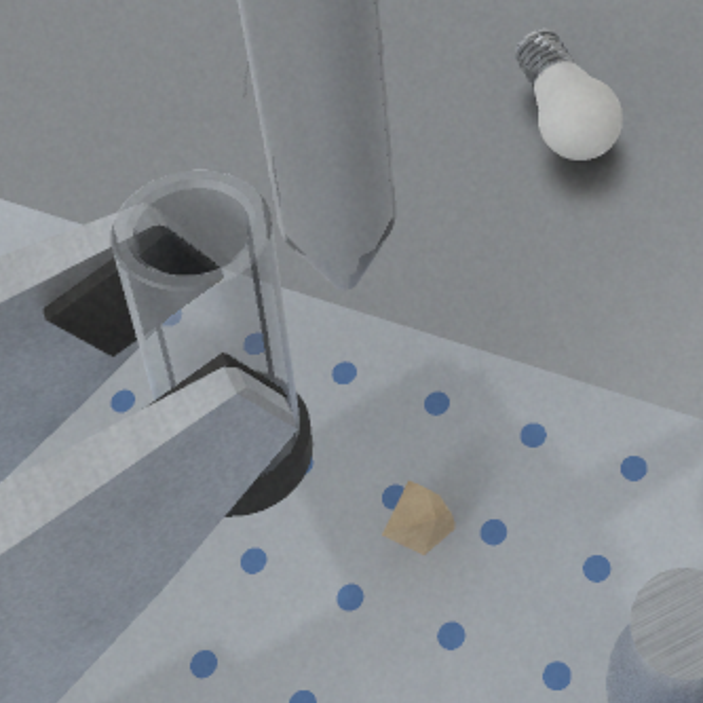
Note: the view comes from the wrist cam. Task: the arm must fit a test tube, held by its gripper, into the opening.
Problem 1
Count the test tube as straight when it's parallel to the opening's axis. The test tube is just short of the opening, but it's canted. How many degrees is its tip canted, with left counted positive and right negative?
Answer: -2°

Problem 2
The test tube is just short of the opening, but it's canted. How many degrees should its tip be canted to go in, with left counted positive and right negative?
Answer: +2°

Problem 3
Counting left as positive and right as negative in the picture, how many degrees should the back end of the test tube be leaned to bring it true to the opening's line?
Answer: -2°

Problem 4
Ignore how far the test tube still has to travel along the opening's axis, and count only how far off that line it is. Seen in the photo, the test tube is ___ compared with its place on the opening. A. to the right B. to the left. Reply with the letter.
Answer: A

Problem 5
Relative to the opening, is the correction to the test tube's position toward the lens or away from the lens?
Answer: Away from the lens

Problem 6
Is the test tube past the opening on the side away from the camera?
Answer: No

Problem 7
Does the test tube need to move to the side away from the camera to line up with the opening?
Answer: Yes
